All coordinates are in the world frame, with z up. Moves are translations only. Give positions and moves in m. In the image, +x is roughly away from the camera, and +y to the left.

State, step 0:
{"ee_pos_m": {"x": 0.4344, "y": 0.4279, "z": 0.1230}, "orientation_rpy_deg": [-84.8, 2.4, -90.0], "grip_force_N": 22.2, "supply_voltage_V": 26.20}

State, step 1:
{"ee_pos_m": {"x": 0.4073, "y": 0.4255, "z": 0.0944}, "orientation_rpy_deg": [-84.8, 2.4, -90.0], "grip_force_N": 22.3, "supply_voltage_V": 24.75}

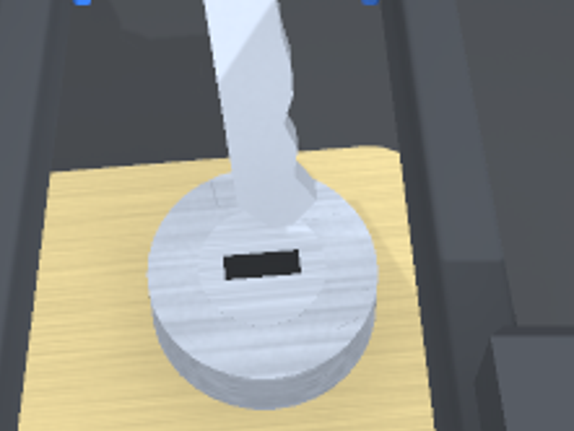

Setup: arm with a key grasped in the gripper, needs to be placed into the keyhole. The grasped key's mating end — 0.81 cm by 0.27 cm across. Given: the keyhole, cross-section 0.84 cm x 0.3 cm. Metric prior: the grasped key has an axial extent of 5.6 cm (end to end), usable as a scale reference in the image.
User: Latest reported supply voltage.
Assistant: 24.75 V
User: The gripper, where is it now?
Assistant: {"x": 0.4073, "y": 0.4255, "z": 0.0944}
